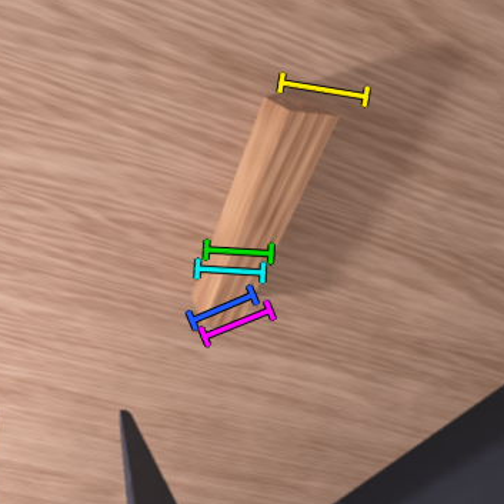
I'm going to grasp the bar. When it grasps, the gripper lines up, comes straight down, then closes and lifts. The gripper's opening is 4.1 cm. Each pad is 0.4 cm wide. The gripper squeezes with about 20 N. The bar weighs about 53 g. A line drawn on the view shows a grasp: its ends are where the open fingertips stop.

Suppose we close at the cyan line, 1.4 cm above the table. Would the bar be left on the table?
No
